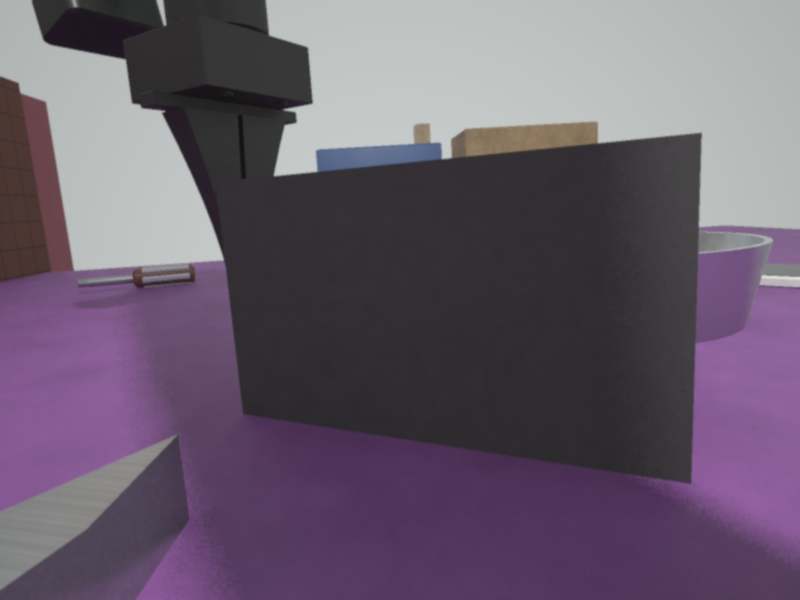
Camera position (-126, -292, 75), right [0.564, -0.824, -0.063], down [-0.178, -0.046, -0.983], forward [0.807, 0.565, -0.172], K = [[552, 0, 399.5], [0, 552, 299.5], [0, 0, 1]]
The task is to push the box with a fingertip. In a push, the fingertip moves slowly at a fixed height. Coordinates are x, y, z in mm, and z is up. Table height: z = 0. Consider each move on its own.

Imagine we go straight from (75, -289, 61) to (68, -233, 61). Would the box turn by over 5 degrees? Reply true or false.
false

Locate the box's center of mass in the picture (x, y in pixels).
(473, 282)

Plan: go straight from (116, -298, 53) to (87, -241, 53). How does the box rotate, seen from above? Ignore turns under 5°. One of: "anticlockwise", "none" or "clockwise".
none
